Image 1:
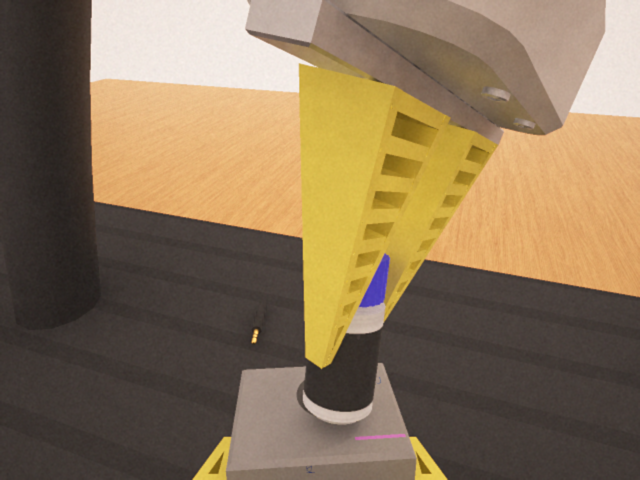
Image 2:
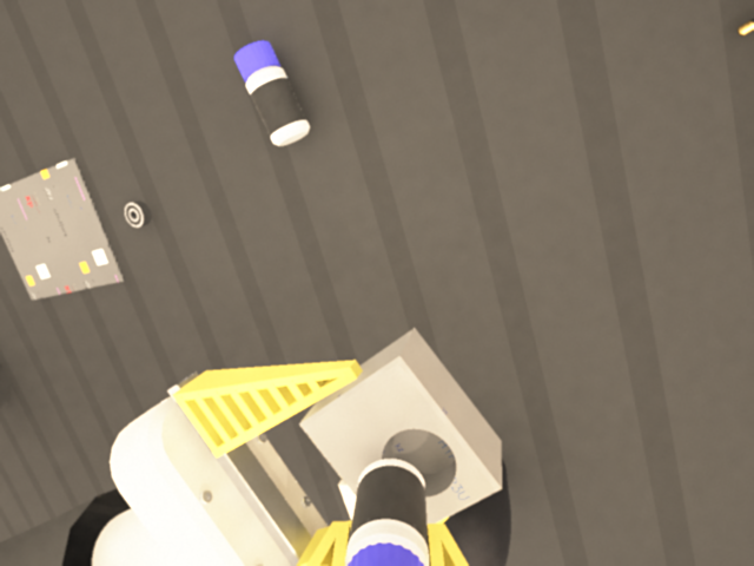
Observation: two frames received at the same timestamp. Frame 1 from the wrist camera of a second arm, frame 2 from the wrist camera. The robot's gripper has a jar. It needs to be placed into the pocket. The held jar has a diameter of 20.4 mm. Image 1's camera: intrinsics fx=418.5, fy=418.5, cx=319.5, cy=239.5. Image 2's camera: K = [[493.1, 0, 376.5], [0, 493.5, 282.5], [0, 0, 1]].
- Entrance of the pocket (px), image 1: [332, 393]
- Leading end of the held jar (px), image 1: [336, 406]
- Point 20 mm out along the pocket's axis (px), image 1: [332, 339]
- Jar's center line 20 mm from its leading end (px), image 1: [343, 344]
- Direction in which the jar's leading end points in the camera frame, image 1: [-0.09, 0.98, 0.19]
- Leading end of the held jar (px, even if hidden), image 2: [391, 485]
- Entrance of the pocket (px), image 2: [418, 463]
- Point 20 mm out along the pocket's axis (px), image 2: [407, 505]
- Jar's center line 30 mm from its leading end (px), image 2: [387, 561]
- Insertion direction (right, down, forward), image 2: [0.23, -0.21, 0.95]
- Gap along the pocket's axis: 3 mm
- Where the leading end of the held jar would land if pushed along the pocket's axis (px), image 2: [393, 478]
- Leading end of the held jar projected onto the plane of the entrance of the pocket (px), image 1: [336, 415]
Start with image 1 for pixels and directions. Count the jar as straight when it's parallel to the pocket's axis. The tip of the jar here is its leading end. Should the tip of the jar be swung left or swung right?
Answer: It should be swung right.
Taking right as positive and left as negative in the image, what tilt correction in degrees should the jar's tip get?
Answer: 6°
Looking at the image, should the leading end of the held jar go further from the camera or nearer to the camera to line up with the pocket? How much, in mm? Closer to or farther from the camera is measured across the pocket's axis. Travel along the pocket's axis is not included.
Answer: Further, 10 mm
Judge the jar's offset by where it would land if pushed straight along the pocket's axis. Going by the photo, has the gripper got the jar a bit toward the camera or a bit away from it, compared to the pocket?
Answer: A bit toward the camera, 10 mm.
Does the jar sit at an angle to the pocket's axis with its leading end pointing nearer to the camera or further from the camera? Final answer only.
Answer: Nearer
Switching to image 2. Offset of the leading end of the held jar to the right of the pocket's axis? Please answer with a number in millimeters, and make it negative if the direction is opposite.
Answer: -6
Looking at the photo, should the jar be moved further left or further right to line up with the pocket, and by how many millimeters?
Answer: Further right, 6 mm
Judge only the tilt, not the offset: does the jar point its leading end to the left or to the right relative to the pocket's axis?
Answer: Left
